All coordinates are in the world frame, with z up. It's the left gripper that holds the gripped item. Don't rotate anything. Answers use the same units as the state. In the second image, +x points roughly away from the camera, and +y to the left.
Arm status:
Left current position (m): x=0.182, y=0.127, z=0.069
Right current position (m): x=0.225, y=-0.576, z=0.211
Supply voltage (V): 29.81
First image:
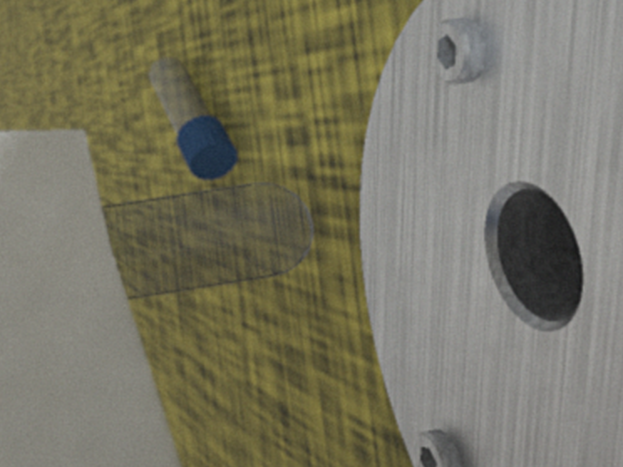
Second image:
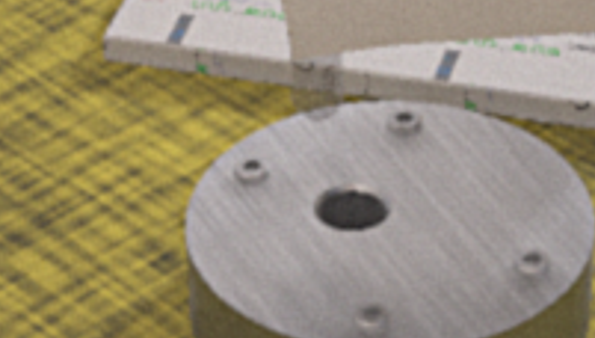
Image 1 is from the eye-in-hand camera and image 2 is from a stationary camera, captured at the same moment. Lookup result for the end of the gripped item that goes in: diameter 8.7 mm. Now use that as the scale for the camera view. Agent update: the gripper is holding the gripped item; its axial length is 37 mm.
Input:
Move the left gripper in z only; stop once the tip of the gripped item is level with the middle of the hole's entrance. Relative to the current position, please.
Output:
x=0.000, y=0.000, z=-0.019
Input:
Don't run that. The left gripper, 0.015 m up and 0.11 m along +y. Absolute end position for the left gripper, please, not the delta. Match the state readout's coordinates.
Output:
x=0.182, y=0.237, z=0.084
